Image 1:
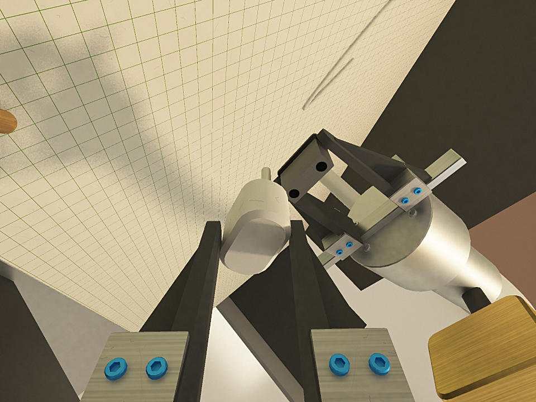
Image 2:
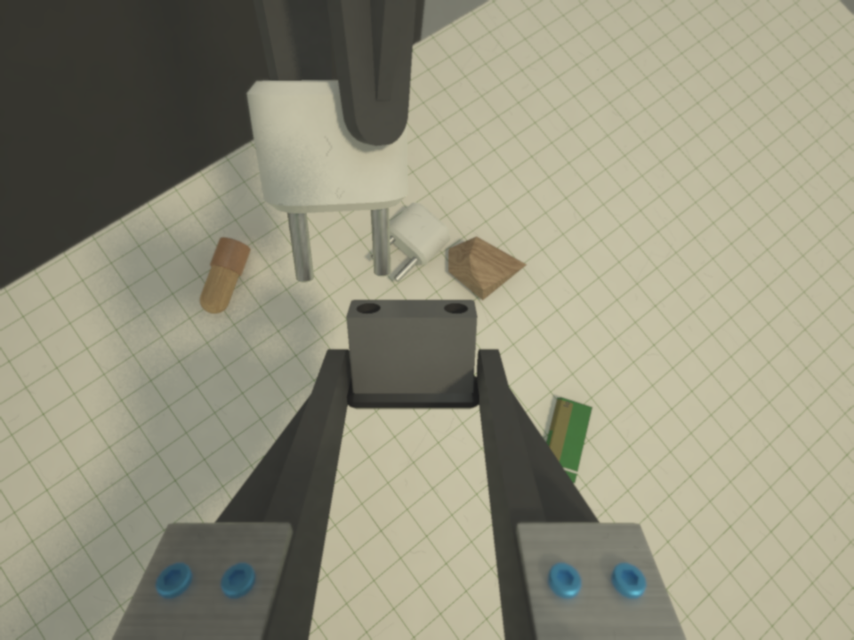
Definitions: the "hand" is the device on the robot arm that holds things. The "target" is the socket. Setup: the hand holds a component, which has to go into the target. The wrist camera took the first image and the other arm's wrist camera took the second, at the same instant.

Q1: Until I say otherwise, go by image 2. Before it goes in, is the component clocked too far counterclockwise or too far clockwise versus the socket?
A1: counterclockwise
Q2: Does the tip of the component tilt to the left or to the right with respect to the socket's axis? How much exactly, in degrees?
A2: 0°
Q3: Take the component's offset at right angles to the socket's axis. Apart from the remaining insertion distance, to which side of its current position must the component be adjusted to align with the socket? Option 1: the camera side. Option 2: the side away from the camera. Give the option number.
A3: 1
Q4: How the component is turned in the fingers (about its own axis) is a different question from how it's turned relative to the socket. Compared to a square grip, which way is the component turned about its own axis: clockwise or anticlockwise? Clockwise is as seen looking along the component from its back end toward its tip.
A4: clockwise
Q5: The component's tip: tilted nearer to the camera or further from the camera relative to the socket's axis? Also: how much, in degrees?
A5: 0°
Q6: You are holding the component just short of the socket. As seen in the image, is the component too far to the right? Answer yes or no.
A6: No
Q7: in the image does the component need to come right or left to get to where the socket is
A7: right
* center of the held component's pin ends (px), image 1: (256, 186)
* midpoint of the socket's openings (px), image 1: (307, 180)
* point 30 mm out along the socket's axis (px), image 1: (316, 219)
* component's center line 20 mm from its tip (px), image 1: (255, 210)
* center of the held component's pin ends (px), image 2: (344, 277)
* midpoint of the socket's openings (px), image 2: (412, 308)
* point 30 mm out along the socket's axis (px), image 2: (409, 165)
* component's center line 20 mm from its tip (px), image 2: (337, 196)
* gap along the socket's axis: 0 mm
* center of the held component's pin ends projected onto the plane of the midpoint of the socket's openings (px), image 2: (344, 277)
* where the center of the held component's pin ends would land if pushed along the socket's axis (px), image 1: (256, 185)
